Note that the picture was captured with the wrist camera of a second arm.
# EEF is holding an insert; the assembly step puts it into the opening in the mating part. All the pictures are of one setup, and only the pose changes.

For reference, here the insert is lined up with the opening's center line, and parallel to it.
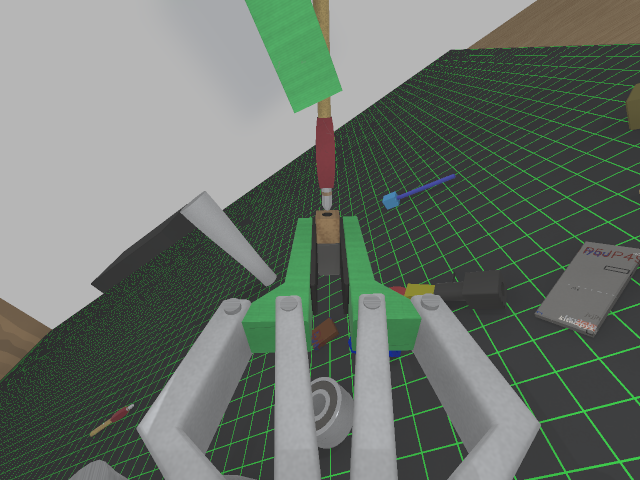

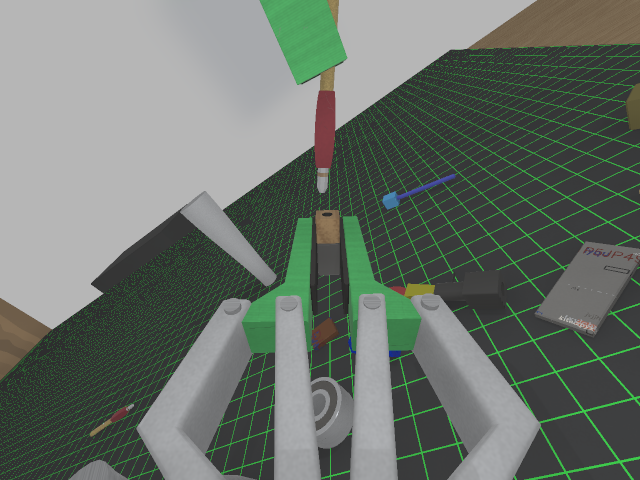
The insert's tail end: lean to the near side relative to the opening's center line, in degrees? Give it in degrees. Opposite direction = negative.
-3
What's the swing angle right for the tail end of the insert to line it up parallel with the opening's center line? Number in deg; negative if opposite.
-5
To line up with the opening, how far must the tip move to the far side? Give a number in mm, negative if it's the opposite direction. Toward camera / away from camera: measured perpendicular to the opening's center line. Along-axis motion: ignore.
+3.2
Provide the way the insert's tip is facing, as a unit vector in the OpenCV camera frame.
[-0.04, 0.91, 0.40]

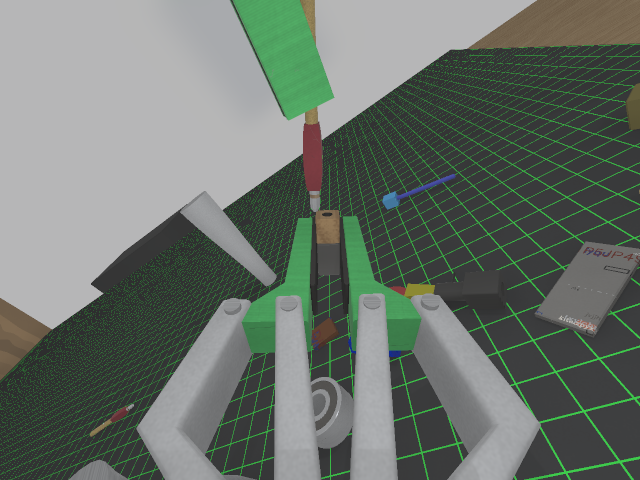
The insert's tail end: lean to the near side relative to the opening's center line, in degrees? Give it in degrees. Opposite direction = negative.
+2
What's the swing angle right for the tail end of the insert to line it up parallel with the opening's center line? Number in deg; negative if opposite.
0
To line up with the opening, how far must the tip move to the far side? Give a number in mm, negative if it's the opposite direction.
-3.4
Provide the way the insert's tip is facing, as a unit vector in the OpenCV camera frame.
[0.03, 0.87, 0.49]
